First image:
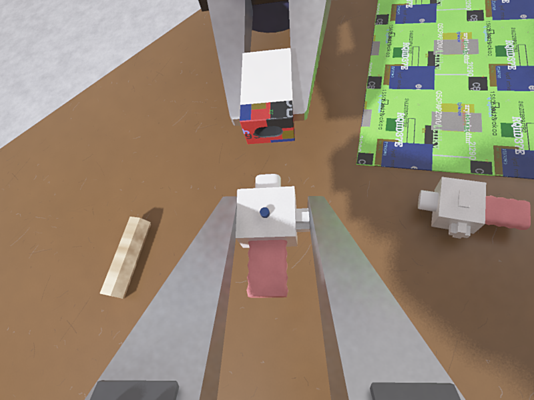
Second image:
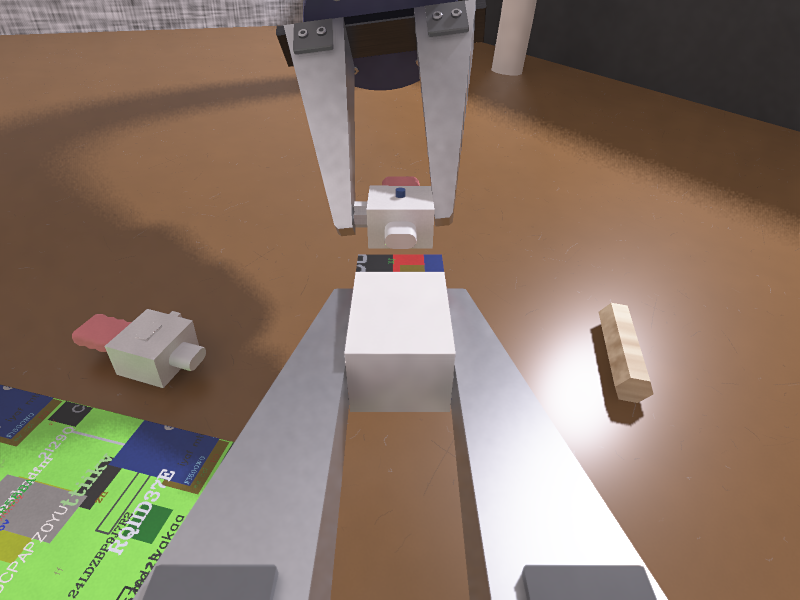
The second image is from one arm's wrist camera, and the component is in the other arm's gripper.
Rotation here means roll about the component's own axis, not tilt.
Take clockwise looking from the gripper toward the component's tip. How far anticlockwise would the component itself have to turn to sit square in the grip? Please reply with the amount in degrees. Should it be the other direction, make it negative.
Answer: -7
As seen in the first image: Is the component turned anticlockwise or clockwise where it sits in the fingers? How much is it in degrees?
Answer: 7° anticlockwise
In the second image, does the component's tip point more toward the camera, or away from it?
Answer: Toward
